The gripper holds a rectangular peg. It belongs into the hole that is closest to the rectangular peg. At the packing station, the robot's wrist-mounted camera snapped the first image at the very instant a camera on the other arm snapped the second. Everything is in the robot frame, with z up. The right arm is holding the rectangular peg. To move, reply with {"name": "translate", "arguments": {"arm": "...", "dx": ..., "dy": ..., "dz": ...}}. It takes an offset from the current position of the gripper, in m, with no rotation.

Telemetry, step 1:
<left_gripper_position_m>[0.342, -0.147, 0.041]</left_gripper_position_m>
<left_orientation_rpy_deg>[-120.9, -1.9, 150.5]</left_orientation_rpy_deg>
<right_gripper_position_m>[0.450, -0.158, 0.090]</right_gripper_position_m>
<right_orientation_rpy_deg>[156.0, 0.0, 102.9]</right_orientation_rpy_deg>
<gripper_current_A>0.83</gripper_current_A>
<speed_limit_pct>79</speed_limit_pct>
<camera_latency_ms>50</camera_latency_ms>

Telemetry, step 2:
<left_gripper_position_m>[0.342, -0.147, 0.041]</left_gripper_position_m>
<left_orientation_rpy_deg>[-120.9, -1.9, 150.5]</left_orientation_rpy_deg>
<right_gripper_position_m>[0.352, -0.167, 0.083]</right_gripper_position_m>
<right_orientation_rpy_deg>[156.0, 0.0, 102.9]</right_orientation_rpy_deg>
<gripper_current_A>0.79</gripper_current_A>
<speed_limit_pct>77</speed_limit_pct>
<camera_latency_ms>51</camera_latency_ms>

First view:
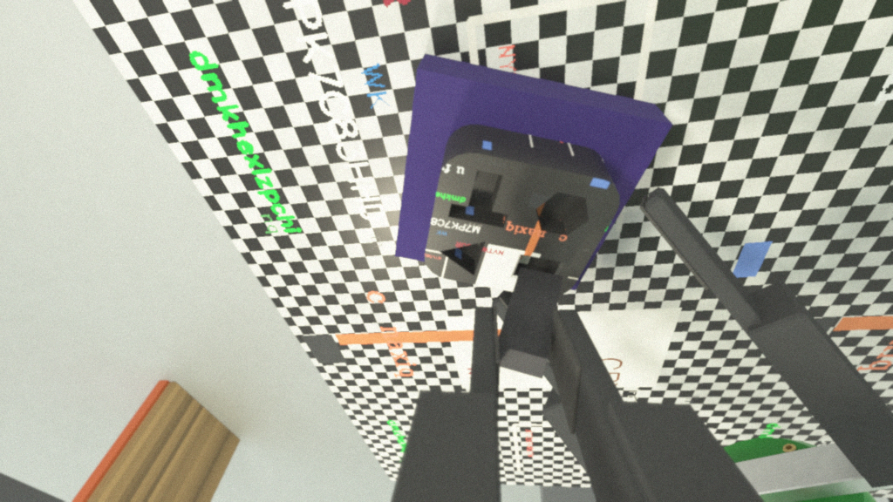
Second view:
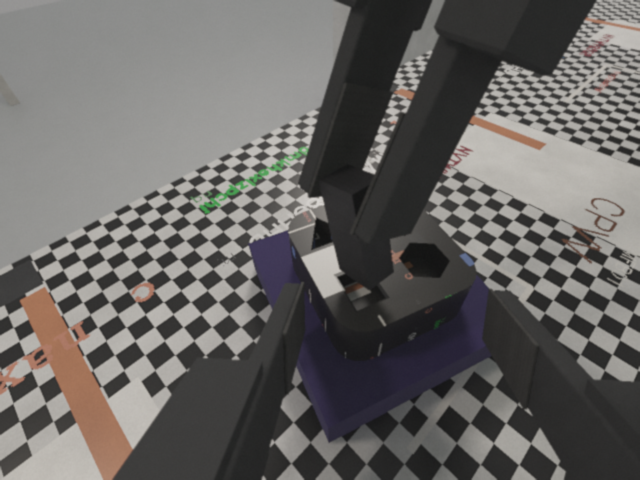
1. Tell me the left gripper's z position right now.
0.041 m

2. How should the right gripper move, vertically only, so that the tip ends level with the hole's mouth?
{"name": "translate", "arguments": {"arm": "right", "dx": 0.000, "dy": 0.000, "dz": -0.009}}
